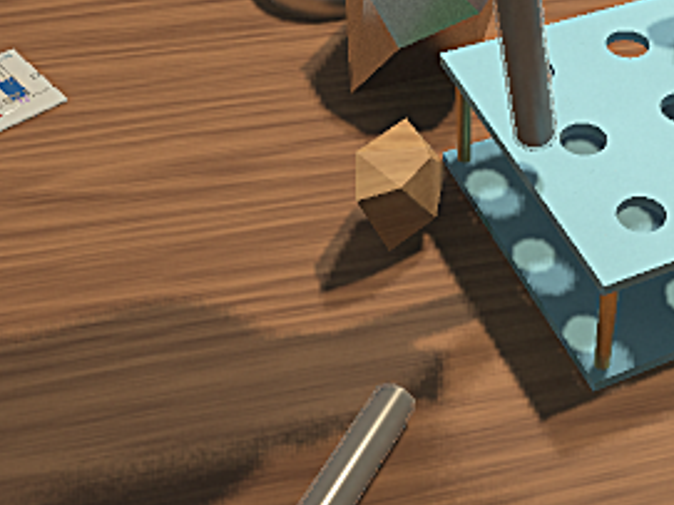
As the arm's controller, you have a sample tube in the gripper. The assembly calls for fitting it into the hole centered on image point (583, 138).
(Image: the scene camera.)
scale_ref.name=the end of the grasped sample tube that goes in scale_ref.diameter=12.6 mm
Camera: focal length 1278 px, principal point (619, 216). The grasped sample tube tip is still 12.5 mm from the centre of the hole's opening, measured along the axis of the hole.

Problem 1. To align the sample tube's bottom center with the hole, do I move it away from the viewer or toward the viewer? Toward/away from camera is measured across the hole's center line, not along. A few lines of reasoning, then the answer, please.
Bottom at (536, 137), hole at (583, 138)
Gap along the axis ≈ 12.5 mm
Pushed straight in, it lands at (534, 170)
Its miss has a component of 34.0 px toward the viewer
Scale that way ≈ 2.3 px/mm
Offset = 34.0 / 2.3 = 14.8 mm
=> away
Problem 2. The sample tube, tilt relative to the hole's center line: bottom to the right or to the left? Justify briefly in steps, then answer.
Bottom at (536, 137)
30 mm back along its center line: (524, 54)
If it were straight, that would be at (539, 53)
The difference has a component of 14.8 px to the left
At about 3.76 px/mm, that's 14.8 / 3.76 = 3.9 mm
Its back end leans asin(3.9 / 30) = 7° that way, so its bottom points to the right
=> right
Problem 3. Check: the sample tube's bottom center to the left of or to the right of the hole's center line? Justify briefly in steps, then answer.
Bottom at (536, 137), hole at (583, 138)
Gap along the axis ≈ 12.5 mm
Pushed straight in, it lands at (534, 170)
Its miss has a component of 46.6 px to the left
Scale that way ≈ 3.4 px/mm
Offset = 46.6 / 3.4 = 13.7 mm
=> left
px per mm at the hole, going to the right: 3.3
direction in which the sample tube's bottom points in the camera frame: [0.06, 0.70, 0.71]
